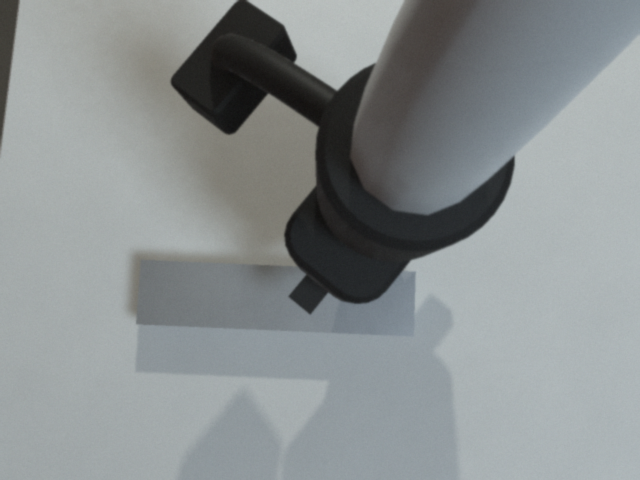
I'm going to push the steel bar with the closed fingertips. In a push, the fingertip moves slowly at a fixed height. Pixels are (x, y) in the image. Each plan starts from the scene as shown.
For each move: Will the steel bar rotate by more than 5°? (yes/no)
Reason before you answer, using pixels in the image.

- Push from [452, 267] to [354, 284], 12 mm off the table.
Center of mass: [277, 297]
The line of the push goes through the center of mass.
That leaves almost no lever to turn it.
Answer: no

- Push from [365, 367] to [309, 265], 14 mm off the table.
Center of mass: [277, 297]
Looking along the push, its line passes 26 mm right of the center of mass.
Pushing on the right turns it counterclockwise.
Answer: yes

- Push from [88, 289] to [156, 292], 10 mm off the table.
Center of mass: [277, 297]
The line of the push goes through the center of mass.
That leaves almost no lever to turn it.
Answer: no
